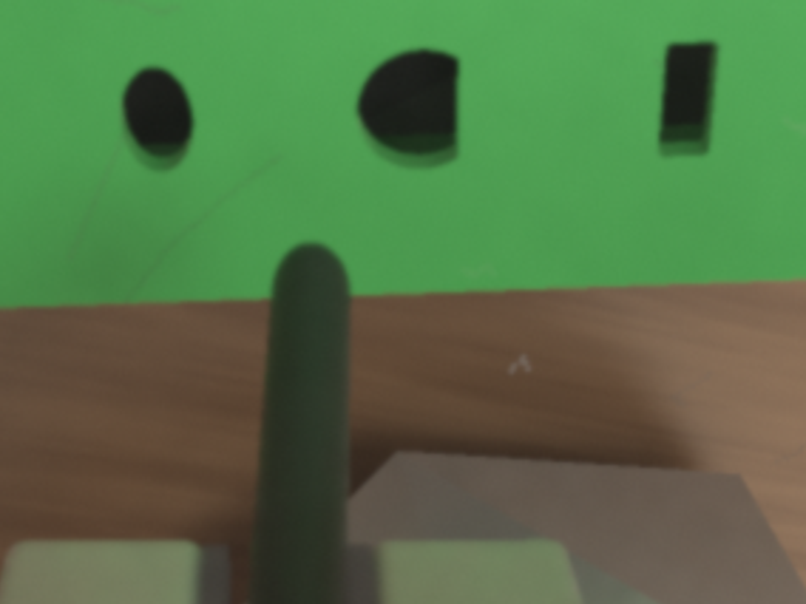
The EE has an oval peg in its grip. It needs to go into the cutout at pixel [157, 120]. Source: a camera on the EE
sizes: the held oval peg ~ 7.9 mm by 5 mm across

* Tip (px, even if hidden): x=311, y=293
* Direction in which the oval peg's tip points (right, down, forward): [0.03, -0.62, 0.79]
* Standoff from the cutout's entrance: 23 mm
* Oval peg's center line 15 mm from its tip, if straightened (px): x=313, y=428
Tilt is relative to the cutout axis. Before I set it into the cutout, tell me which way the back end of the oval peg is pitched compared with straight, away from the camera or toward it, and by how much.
Away from the camera by 2°
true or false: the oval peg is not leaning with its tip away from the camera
true
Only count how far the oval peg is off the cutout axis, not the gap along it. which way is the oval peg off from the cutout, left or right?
right
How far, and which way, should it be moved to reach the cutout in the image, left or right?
11 mm left
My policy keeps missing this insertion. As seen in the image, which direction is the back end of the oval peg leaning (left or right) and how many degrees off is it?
Left, 2 degrees
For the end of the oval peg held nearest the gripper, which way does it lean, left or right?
left
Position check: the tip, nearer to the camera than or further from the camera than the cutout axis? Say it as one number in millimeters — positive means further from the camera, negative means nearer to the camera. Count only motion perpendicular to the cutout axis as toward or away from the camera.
0
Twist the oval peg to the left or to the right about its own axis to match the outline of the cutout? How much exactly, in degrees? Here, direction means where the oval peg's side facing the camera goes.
Left, 2°
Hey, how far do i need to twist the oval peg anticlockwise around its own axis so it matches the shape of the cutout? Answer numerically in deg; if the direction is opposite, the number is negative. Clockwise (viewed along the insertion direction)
2
